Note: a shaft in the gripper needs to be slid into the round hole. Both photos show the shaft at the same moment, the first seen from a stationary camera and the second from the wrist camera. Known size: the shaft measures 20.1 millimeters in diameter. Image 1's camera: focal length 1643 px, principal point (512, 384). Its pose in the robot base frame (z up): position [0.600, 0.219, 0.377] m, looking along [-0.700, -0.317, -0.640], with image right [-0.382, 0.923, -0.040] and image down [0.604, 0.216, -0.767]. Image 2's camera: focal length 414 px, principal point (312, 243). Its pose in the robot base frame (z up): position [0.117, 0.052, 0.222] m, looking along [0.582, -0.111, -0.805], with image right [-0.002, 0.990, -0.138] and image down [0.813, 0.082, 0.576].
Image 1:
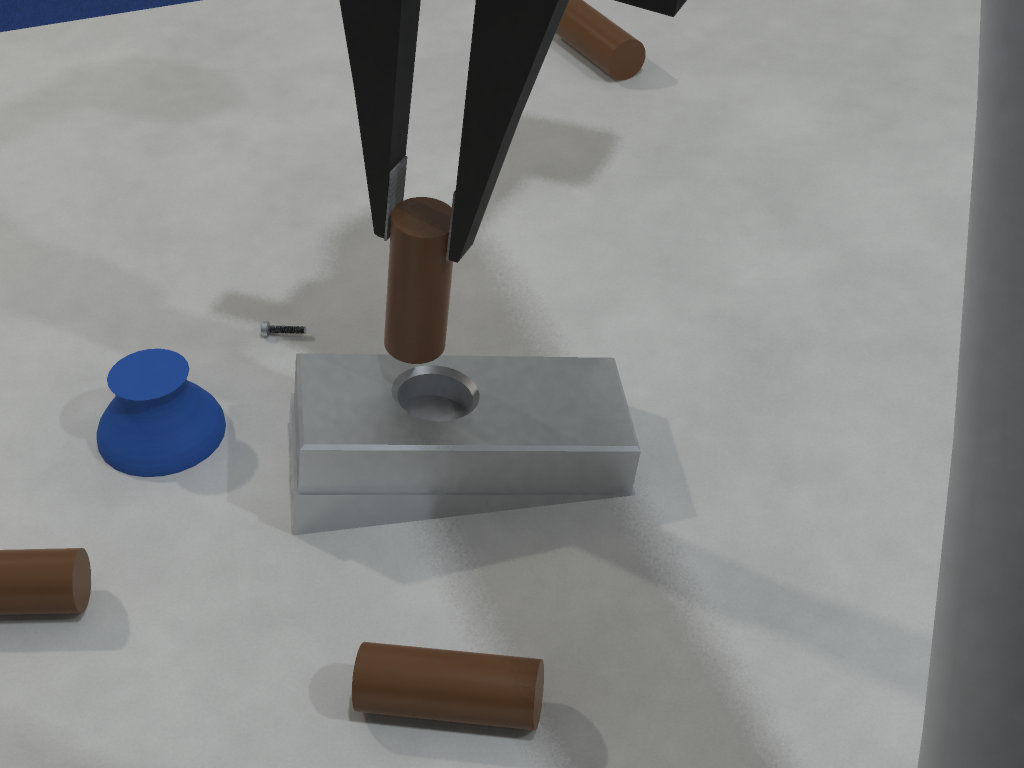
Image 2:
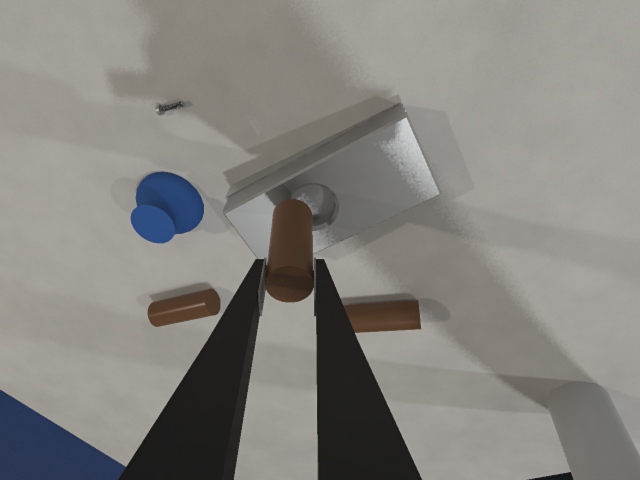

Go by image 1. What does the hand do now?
Tilt the shaft's back end 5° away from the camera, pivoting on its tip. Shift the shaft 8.6 mm right and 6.1 mm toward the camera. Then guide it straight in.
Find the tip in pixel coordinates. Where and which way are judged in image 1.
(414, 342)
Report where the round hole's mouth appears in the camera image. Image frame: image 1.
(435, 392)
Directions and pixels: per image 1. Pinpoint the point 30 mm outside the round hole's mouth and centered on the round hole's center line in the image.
(444, 319)
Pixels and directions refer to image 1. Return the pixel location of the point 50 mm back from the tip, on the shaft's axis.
(423, 222)
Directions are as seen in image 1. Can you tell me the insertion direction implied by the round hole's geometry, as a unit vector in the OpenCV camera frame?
[-0.12, 0.77, 0.62]
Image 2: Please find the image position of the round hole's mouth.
(312, 207)
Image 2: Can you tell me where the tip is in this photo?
(292, 216)
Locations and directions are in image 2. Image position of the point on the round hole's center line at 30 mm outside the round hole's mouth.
(312, 235)
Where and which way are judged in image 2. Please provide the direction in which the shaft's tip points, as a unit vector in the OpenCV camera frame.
[-0.02, -0.59, 0.80]
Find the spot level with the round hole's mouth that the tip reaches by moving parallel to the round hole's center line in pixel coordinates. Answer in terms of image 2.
(293, 203)
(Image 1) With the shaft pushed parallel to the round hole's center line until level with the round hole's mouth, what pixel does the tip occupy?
(411, 378)
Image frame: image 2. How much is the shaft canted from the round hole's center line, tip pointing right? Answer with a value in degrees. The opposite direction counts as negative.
-1
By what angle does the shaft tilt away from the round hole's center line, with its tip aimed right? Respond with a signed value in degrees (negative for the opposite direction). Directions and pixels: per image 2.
-1
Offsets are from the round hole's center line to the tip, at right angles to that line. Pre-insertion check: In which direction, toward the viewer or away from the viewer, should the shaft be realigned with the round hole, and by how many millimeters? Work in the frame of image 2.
Away from the viewer, 2.1 mm
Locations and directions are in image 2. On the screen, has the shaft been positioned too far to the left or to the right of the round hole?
It has been positioned too far to the left.
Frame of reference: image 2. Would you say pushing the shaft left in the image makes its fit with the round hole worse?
Yes
